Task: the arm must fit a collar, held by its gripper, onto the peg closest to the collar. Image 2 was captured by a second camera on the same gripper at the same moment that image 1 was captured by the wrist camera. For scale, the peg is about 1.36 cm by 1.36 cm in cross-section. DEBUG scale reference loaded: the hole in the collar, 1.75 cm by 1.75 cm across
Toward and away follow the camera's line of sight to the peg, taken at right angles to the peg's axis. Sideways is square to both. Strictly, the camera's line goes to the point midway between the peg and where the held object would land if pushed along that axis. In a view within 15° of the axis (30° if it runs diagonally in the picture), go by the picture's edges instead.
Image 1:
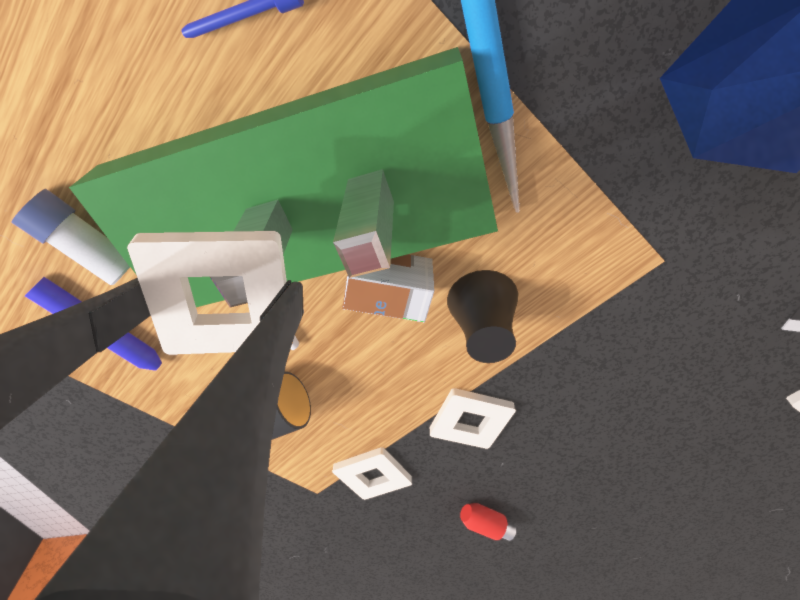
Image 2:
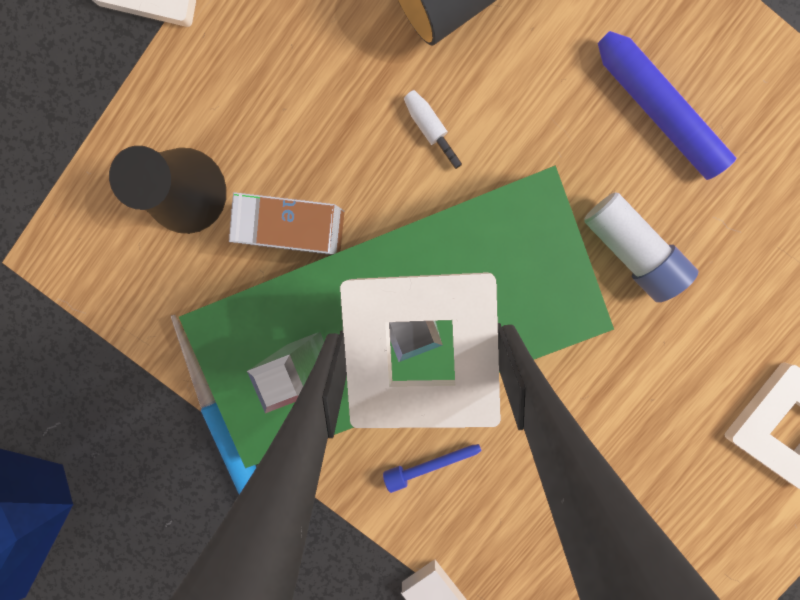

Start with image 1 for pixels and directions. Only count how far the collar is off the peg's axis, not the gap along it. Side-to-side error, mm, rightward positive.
-4.2 mm
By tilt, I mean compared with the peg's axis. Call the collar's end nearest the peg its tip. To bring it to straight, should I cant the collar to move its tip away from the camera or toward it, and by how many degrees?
Tip toward the camera, 4°
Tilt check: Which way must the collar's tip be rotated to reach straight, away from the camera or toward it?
The tip must be rotated 4° toward the camera.
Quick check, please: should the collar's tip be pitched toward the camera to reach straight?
Yes
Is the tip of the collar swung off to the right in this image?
No.
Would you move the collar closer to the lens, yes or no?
No
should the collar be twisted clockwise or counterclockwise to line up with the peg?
counterclockwise
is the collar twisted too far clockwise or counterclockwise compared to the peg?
clockwise
